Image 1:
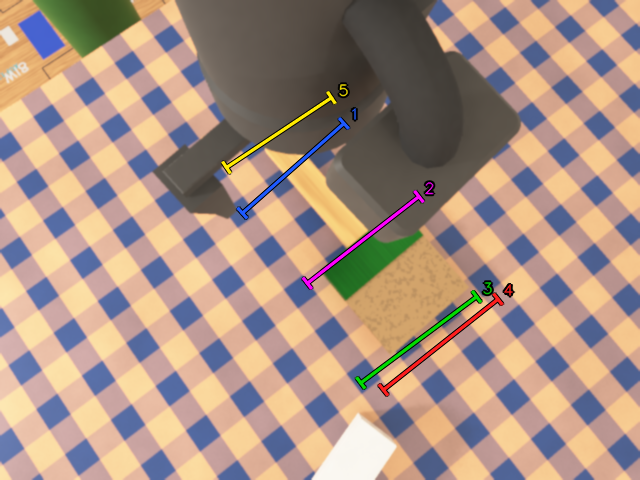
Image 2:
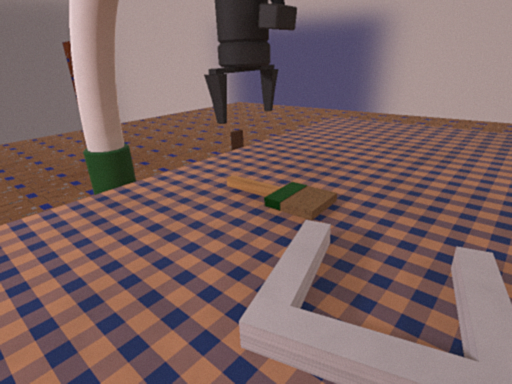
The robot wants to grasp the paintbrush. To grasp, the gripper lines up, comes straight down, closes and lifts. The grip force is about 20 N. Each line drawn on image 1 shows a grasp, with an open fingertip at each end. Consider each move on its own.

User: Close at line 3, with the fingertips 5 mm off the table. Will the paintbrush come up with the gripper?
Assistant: No.

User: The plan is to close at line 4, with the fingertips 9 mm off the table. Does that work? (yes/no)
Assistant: no
